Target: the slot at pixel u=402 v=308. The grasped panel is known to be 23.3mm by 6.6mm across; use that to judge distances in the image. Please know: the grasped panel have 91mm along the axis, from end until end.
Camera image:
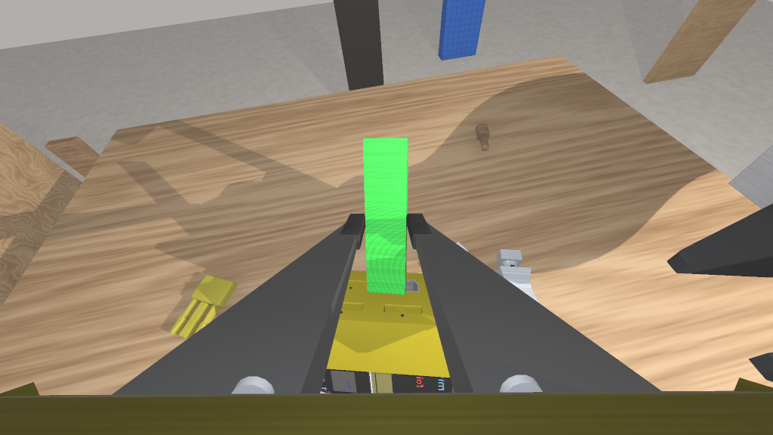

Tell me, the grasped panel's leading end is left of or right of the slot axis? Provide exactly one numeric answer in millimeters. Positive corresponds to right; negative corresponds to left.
-10.1

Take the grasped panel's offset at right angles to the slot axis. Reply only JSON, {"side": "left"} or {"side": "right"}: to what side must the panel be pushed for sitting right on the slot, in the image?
{"side": "right"}

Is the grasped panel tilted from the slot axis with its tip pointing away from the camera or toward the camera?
toward

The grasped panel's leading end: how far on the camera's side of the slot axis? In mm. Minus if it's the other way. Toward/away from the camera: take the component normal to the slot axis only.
1.7
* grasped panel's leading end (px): [386, 290]
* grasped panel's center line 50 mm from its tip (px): [386, 212]
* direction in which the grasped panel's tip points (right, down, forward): [0.01, 0.96, 0.26]
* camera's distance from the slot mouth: 18.4 cm
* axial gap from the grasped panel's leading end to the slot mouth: 14.0 mm
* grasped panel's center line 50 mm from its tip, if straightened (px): [386, 213]
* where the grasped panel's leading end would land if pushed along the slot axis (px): [386, 310]
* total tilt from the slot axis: 2 deg
